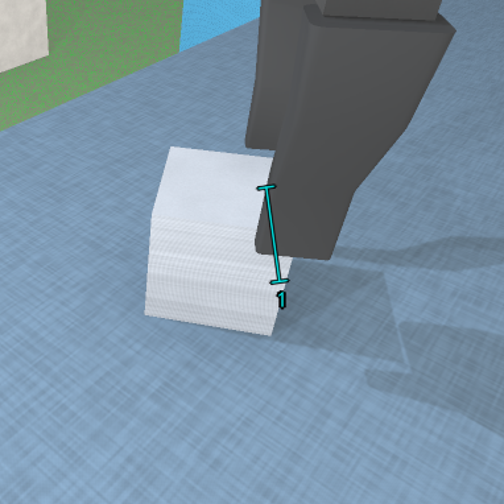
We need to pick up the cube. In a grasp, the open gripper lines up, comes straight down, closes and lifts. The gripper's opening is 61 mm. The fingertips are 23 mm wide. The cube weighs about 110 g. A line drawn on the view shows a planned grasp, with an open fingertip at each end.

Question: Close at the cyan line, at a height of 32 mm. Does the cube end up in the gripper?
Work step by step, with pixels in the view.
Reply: Open fingertips: (279, 281) and (266, 187)
Way in: clear.
The fingers overlap it by 18 mm from their tips.
Width at the pads: 50 mm
Once gripped, the pads press on it head-on.
Weight: about 110 g
Center of mass: (219, 237), 20 mm horizontally from the middle of where it's gripped
The pads can hold that.
Answer: Yes.
